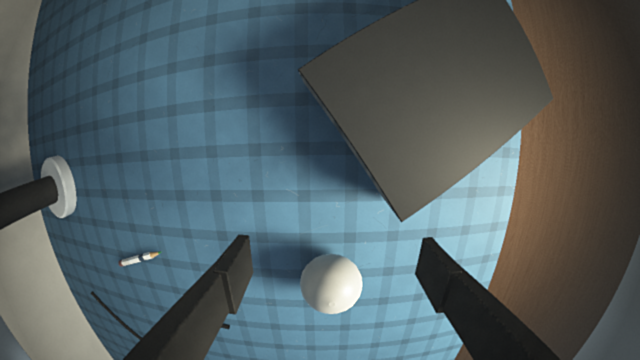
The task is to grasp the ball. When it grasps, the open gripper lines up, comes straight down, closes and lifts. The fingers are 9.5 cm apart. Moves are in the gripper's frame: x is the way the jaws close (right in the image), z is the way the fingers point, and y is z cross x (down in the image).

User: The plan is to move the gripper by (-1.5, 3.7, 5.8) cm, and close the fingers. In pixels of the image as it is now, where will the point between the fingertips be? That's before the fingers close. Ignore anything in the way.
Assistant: (312, 258)

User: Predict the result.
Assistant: A finger catches its edge, and pushes it aside.

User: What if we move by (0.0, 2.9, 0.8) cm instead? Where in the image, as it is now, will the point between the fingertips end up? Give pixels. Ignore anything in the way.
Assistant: (333, 289)

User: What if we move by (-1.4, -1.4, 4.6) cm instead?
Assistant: (314, 206)
